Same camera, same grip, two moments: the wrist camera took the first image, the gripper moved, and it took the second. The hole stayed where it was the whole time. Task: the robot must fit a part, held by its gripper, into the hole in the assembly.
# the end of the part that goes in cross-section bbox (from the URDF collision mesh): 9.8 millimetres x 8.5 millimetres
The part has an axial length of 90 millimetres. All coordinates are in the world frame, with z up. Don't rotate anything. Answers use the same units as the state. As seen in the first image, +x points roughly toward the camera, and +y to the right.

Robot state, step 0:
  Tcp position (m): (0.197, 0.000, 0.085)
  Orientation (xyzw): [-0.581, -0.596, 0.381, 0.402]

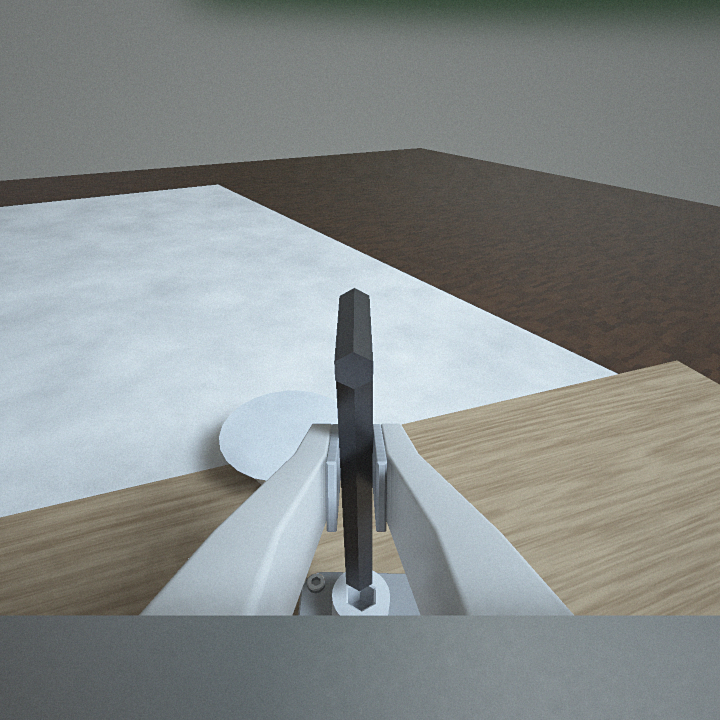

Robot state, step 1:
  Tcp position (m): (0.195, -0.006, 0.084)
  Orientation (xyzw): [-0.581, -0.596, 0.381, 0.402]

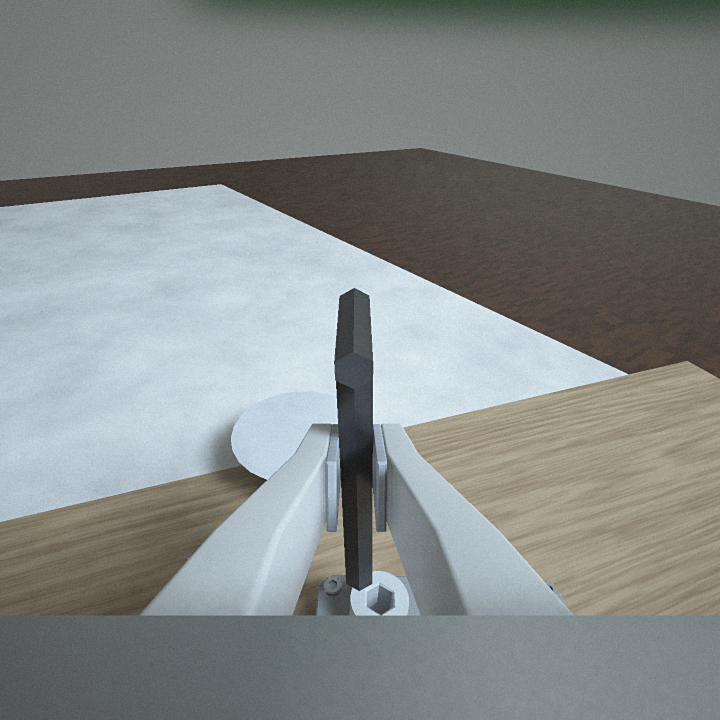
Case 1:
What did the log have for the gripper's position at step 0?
(0.197, 0.000, 0.085)
